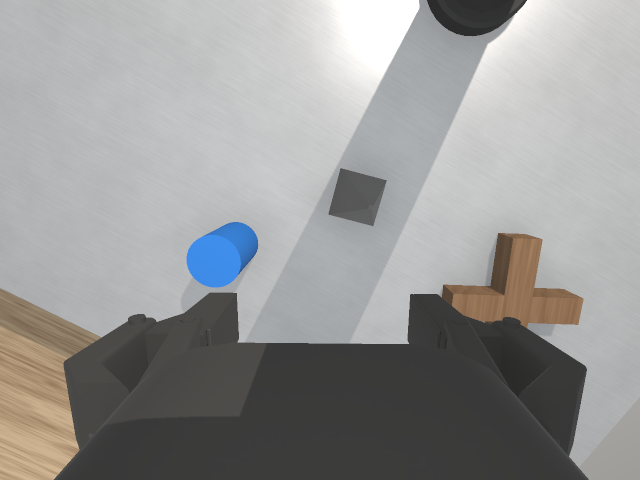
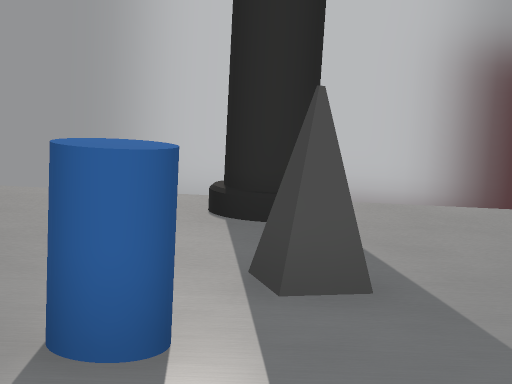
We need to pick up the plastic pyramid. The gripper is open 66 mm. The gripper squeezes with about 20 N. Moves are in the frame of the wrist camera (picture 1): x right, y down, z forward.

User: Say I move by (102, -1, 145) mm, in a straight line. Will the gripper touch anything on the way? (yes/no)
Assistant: no
